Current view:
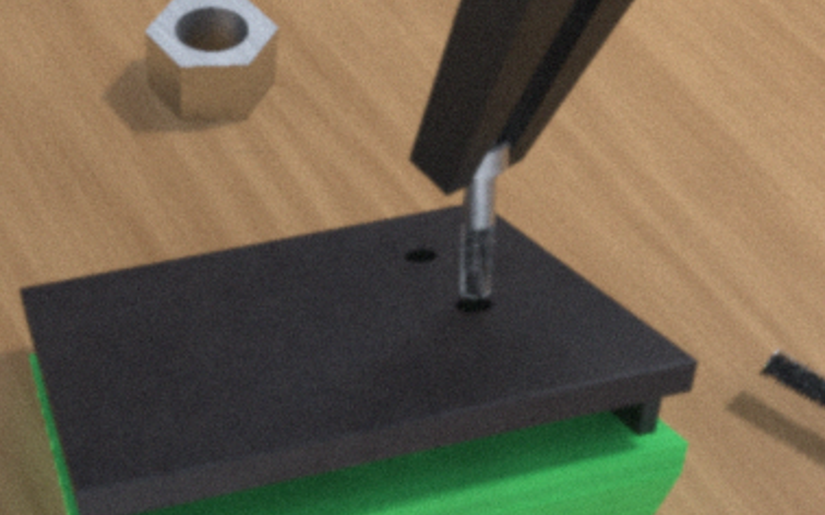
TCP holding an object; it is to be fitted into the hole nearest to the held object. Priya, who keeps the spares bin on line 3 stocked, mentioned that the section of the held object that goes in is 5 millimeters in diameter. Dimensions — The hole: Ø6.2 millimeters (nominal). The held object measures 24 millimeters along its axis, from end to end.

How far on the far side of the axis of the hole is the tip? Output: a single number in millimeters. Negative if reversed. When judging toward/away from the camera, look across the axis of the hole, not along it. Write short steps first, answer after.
Tip at [475, 292], hole at [474, 304]
Gap along the axis ≈ 2.3 mm
Pushed straight in, it lands at [474, 305]
Its miss has a component of 0.7 px towards the camera
Scale that way ≈ 2.68 px/mm
Offset = 0.7 / 2.68 = 0.3 mm
Answer: -0.3
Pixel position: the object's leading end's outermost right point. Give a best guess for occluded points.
[490, 291]
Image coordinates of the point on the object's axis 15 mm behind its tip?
[479, 200]
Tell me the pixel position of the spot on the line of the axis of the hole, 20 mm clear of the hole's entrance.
[483, 180]
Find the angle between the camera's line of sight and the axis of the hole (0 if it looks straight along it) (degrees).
65°
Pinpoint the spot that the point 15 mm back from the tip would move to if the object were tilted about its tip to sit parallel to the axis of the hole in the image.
[482, 198]
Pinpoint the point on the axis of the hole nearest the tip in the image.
[475, 291]
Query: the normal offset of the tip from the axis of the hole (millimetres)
0.3 mm
